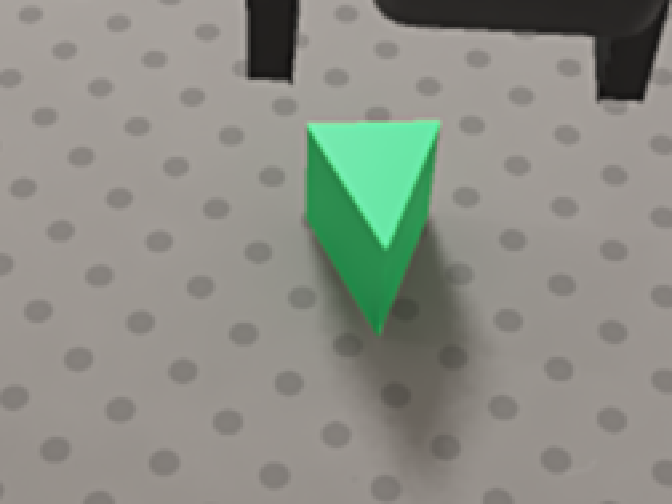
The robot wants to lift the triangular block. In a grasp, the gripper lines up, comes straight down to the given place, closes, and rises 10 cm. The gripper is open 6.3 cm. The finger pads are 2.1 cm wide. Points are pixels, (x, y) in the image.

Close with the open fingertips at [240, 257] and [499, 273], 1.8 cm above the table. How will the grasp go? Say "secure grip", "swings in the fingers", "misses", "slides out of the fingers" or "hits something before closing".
secure grip
